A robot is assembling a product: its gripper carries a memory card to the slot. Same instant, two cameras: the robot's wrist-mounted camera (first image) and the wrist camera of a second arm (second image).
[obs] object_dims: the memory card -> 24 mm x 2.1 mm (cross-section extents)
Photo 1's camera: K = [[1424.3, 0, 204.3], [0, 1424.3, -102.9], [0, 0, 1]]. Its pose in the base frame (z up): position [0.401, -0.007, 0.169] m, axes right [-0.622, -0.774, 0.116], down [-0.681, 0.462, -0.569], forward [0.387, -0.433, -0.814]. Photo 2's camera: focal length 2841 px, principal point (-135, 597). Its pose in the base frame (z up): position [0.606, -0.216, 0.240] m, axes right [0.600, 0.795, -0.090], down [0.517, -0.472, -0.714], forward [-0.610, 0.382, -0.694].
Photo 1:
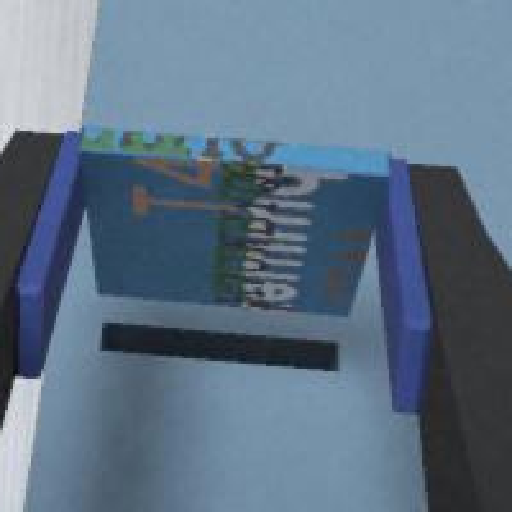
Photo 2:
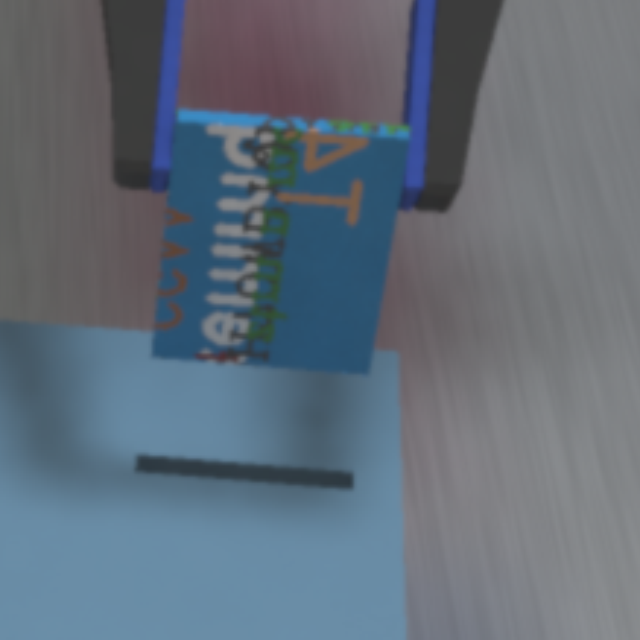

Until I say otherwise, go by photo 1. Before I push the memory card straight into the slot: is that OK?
Yes. It's lined up and straight, so guide it straight in.
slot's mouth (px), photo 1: (220, 346)
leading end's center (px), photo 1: (223, 296)
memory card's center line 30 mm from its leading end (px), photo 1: (234, 161)
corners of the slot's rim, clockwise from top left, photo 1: (103, 321), (339, 342), (338, 372), (99, 350)
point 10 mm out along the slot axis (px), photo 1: (222, 314)
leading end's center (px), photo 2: (259, 361)
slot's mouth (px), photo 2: (244, 471)
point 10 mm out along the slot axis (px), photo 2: (253, 405)
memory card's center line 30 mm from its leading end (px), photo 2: (290, 138)
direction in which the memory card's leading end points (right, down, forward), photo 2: [-0.01, 0.71, 0.71]
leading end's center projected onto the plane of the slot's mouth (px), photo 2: (244, 469)
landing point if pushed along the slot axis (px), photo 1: (219, 350)

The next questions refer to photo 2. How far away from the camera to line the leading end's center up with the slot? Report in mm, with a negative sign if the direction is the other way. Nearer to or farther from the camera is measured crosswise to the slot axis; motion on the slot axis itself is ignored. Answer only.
-0.4
